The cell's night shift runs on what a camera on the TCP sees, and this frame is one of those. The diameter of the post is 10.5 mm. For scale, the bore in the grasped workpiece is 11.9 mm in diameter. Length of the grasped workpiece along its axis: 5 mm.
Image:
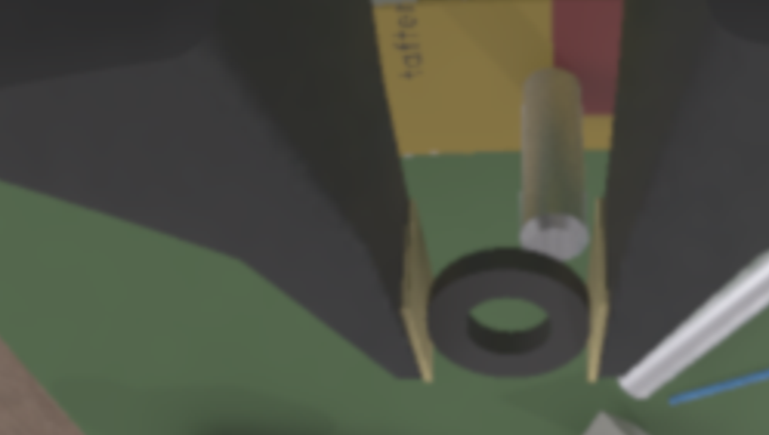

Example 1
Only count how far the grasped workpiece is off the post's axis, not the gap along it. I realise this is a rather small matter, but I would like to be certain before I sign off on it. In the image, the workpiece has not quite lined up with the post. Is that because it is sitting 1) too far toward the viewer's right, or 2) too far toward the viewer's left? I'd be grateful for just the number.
2
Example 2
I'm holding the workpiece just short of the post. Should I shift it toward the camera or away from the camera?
I should shift it away from the camera.
